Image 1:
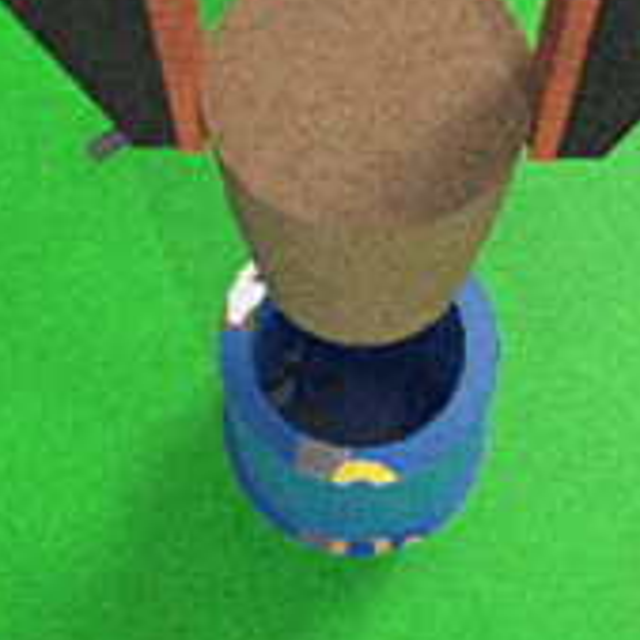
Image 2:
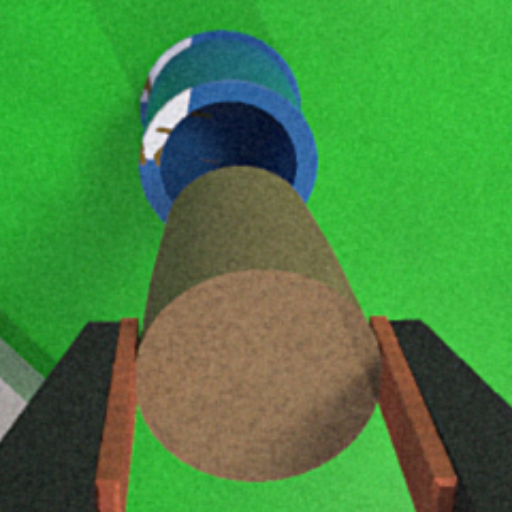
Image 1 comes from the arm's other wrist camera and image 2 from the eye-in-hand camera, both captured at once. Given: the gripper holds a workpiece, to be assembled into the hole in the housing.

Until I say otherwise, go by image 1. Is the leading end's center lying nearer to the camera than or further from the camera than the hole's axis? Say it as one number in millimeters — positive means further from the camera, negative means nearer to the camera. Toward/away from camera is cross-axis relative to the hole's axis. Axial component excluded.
1.1

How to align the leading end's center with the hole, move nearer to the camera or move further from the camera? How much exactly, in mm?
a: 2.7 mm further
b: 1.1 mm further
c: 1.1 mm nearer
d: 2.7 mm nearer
c
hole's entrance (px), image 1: (357, 341)
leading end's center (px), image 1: (361, 240)
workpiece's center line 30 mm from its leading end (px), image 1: (366, 119)
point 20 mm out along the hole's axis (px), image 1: (359, 289)
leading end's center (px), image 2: (238, 234)
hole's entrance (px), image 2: (228, 166)
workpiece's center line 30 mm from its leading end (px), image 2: (252, 340)
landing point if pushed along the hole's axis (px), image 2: (228, 161)
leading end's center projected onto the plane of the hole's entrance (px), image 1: (357, 333)
